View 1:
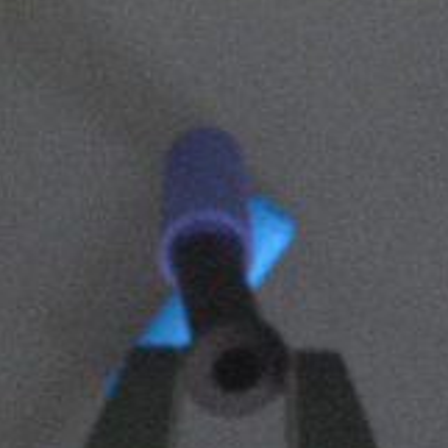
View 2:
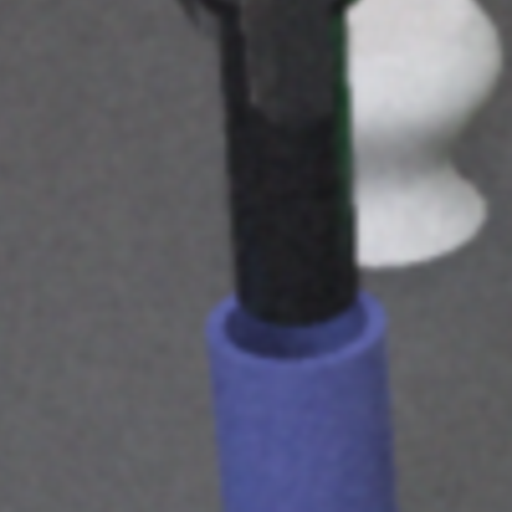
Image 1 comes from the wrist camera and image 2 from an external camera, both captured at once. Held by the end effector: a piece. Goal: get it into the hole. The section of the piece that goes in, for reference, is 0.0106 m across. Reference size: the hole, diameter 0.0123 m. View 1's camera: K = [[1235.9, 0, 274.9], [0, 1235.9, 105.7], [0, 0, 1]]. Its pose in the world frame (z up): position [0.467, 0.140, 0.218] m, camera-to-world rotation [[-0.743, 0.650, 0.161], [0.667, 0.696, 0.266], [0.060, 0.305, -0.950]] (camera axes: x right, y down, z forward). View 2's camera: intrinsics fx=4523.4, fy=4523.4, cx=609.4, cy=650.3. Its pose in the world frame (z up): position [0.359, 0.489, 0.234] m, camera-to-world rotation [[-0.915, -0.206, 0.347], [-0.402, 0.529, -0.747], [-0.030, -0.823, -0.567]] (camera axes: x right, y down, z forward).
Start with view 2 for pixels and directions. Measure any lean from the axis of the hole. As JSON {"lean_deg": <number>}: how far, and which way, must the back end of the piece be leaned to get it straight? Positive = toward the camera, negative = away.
{"lean_deg": -6}
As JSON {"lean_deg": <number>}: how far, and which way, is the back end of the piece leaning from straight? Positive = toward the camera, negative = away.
{"lean_deg": 6}
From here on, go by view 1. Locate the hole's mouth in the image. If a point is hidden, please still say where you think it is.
(206, 255)
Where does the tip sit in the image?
(207, 261)
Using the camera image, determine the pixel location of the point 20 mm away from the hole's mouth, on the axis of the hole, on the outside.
(207, 314)
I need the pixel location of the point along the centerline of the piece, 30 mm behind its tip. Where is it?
(234, 360)
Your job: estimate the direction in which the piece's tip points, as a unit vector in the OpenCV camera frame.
[-0.17, -0.32, 0.93]
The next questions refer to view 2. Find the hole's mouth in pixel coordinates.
(295, 322)
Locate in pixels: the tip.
(297, 290)
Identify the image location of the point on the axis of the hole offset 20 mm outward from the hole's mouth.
(278, 112)
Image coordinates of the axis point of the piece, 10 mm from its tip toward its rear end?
(292, 192)
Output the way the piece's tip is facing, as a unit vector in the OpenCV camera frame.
[0.00, 0.76, 0.65]
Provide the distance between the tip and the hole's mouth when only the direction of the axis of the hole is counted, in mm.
3.1 mm
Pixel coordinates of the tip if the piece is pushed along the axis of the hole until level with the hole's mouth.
(300, 322)
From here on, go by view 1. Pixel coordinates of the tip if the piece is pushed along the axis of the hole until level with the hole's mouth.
(206, 253)
